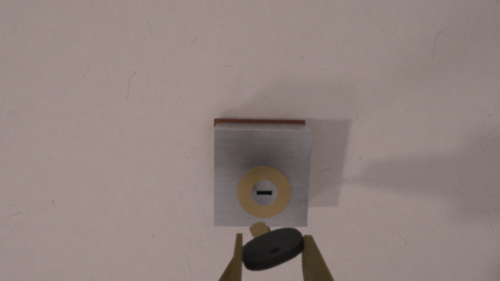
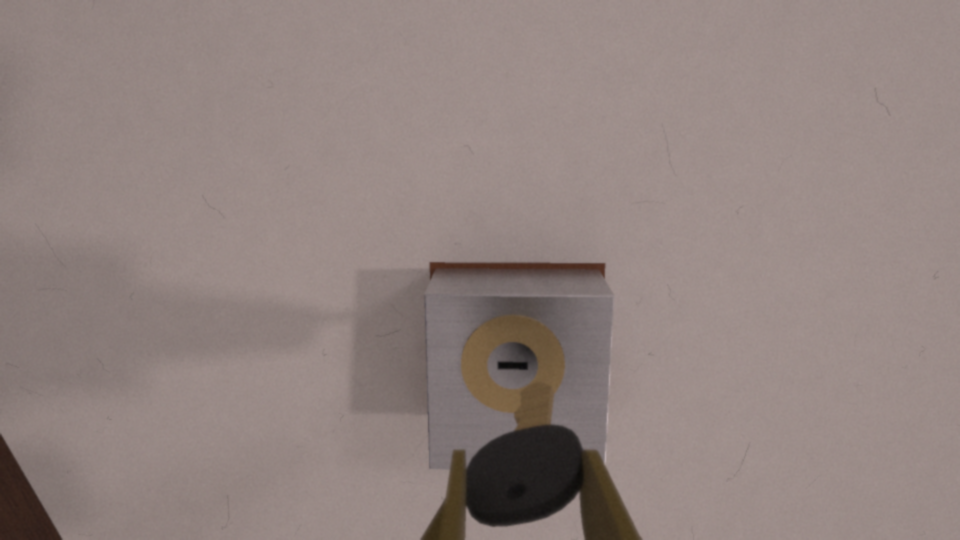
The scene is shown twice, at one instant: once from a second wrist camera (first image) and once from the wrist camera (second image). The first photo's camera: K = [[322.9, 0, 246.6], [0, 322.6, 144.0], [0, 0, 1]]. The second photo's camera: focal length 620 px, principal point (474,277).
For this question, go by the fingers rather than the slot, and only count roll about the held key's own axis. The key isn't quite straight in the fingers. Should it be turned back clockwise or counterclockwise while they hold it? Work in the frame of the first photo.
It should be turned back clockwise, 21.3 degrees.
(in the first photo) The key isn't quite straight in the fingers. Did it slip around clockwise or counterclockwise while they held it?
It slipped around counterclockwise, 21.3 degrees.
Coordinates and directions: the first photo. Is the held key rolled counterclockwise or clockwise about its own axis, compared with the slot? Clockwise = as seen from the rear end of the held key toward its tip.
counterclockwise
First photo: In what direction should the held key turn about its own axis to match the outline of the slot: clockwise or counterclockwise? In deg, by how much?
20.4 degrees clockwise
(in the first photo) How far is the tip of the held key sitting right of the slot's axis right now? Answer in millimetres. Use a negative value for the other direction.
-6.4
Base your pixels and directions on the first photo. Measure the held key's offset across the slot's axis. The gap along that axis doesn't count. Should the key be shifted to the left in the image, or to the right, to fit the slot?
It should be shifted to the right.
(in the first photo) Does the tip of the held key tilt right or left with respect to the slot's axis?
left
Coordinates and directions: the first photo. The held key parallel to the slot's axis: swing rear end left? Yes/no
yes
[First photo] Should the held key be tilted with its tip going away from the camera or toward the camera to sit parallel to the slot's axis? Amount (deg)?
7.1 degrees toward
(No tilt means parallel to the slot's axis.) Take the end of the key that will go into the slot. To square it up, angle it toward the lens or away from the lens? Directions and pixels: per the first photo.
Toward the lens
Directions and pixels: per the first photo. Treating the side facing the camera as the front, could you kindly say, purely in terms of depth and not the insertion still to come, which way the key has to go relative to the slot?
Toward the front
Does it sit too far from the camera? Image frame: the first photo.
Yes.
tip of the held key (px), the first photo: (256,225)
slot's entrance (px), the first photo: (264,192)
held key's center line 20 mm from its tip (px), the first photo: (266,238)
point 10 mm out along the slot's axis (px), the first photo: (265,199)
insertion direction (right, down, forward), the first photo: [-0.02, -0.18, 0.98]
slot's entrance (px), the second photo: (512,365)
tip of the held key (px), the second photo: (536,386)
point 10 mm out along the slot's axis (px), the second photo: (513,380)
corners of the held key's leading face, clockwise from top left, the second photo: (530,383), (540,381), (543,388), (533,391)
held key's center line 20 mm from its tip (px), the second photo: (528,439)
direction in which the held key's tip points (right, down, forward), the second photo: [0.18, -0.39, 0.90]
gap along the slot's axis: 27.4 mm
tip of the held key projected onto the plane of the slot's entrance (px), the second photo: (532,344)
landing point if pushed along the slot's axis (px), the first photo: (254,203)
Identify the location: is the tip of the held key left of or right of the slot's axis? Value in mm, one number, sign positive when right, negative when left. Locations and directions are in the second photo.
5.8
